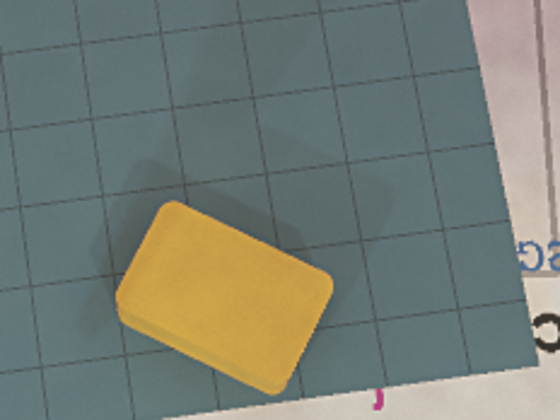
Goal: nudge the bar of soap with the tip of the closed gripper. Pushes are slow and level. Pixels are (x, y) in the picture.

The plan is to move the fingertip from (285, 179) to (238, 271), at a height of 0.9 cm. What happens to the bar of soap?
It slides along with almost no turn.
